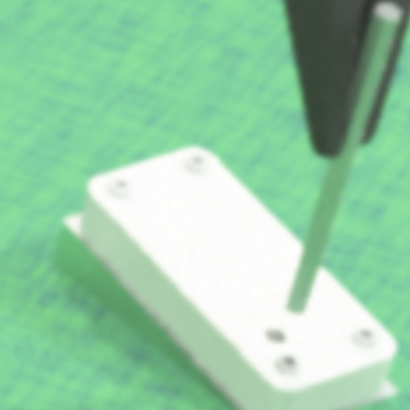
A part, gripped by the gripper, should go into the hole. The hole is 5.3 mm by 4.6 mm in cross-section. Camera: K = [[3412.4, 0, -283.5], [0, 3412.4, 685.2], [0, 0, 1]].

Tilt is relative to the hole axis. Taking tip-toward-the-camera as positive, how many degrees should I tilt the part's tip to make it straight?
3 degrees

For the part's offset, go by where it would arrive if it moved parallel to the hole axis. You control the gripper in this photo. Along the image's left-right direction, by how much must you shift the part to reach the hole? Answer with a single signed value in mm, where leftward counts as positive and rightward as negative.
+2.0 mm
